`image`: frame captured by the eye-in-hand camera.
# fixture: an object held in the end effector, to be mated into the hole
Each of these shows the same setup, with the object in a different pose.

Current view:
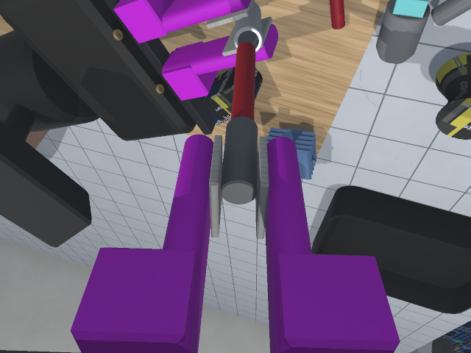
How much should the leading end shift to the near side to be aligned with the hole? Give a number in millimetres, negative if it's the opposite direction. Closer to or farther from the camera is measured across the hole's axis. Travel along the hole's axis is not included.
2
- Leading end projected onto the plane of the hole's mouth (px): (246, 46)
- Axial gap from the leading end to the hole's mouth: 4 mm

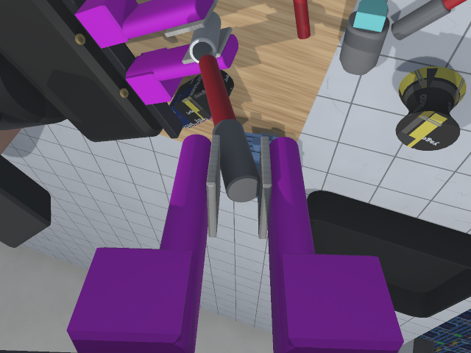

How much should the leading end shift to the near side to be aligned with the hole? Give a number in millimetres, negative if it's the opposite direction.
2
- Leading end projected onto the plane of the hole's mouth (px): (208, 58)
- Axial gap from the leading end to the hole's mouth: 5 mm

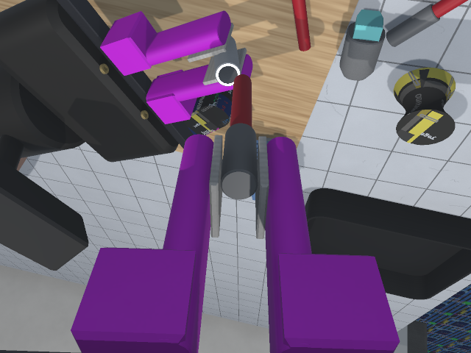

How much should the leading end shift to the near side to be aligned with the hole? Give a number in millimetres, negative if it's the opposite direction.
-1
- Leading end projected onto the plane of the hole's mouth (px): (240, 70)
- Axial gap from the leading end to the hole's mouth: 12 mm
